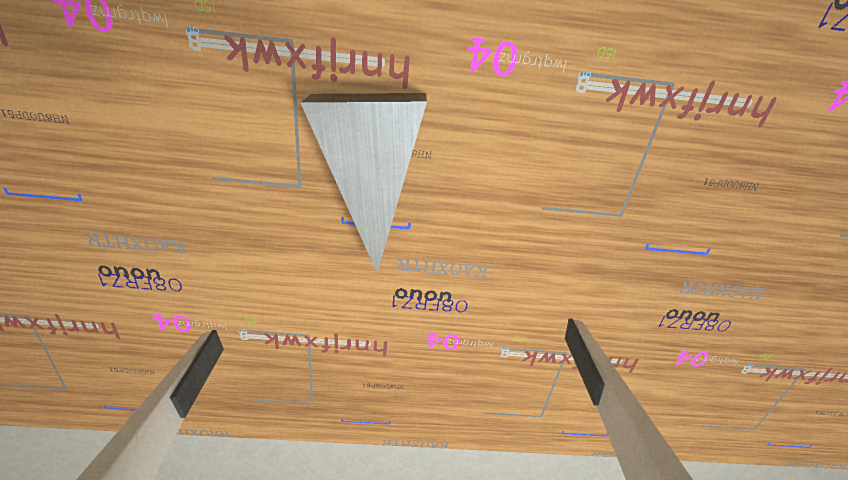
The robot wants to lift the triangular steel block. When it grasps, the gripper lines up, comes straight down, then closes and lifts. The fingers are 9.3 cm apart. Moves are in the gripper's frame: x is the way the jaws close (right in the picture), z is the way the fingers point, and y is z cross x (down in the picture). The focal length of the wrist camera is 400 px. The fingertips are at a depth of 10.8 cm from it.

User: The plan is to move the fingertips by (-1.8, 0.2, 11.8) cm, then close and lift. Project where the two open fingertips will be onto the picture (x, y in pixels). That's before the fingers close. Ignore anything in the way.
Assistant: (283, 181) and (459, 175)

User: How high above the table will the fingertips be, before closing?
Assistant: 1.9 cm

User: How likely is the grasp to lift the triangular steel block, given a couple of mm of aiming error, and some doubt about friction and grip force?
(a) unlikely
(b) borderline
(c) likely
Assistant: b

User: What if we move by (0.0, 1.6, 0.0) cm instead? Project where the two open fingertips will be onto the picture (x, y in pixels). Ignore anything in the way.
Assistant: (236, 380) and (557, 370)

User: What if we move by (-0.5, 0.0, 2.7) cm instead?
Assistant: (241, 280) and (526, 271)

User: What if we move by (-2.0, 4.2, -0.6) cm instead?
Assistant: (188, 455) and (487, 446)

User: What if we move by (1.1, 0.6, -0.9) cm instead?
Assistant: (255, 380) and (615, 369)
